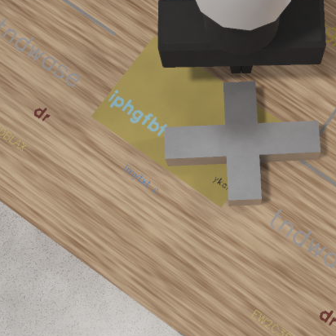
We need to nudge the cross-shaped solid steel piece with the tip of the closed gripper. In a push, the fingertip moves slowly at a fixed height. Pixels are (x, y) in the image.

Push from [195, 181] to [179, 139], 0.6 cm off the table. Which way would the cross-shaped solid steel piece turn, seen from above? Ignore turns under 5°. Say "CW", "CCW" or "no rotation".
CW

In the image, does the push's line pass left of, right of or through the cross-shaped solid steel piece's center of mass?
Left of it

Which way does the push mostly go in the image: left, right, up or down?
up
